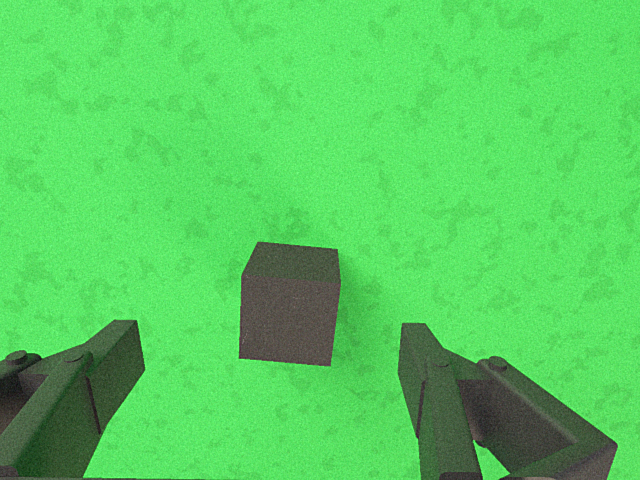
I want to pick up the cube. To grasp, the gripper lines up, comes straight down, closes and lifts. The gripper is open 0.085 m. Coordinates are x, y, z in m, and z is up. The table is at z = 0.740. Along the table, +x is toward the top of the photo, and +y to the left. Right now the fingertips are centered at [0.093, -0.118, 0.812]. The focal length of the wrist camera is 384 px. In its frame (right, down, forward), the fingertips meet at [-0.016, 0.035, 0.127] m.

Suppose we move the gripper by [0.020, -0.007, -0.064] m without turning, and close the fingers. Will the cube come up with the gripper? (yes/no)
no
